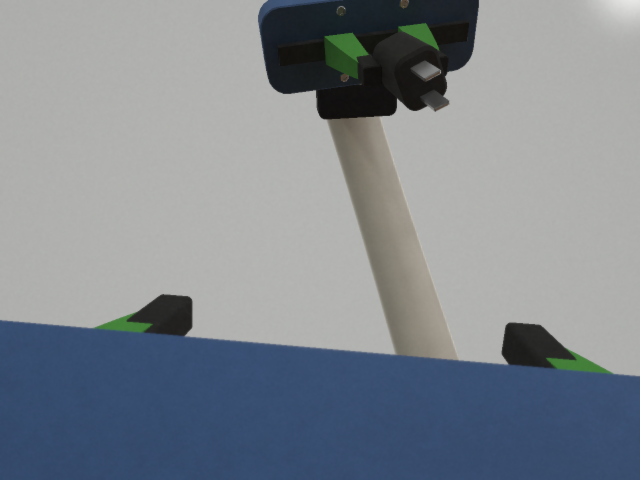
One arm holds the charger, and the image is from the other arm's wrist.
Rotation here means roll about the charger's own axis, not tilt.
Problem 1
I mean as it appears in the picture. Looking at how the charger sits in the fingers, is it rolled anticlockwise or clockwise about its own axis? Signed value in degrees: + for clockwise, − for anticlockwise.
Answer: -21
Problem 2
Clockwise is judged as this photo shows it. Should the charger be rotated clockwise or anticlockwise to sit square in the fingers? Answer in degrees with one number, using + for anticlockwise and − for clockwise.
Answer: -21
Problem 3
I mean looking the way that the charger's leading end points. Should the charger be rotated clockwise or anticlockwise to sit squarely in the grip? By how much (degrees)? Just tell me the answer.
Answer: anticlockwise, 21°
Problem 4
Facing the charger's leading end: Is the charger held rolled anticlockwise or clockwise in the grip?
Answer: anticlockwise
